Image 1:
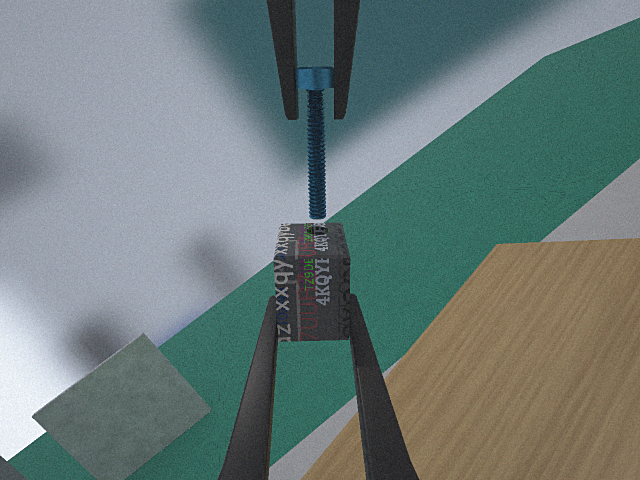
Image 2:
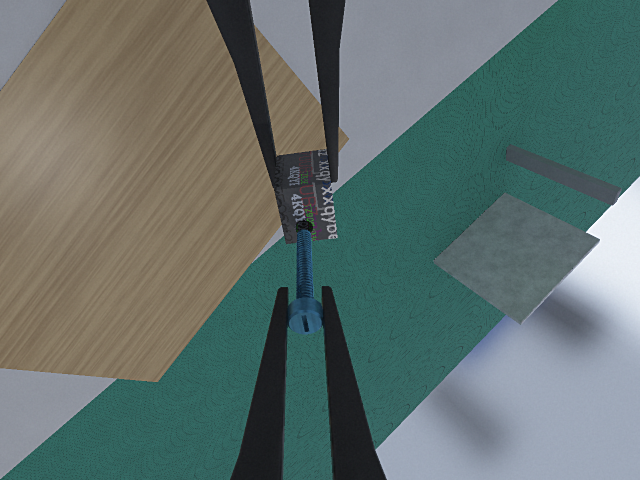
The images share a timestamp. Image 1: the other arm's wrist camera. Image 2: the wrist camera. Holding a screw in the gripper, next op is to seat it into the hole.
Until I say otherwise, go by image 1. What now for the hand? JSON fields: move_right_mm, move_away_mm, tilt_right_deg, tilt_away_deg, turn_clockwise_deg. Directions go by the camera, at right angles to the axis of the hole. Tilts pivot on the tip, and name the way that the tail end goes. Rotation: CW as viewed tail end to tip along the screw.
{"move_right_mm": 0.0, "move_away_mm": -0.1, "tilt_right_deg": 0, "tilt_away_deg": 0, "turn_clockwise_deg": 0}
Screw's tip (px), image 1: (317, 216)
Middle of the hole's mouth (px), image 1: (317, 230)
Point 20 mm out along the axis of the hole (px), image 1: (316, 160)
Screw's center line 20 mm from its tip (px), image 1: (316, 144)
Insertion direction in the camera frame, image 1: [0.02, 0.93, 0.37]
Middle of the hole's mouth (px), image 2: (303, 227)
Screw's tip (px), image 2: (303, 234)
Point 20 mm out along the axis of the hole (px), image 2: (304, 265)
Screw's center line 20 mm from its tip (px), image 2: (304, 274)
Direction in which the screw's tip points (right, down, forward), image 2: [-0.03, -0.59, 0.81]
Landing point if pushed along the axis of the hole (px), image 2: (303, 227)
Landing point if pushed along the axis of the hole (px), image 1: (317, 230)
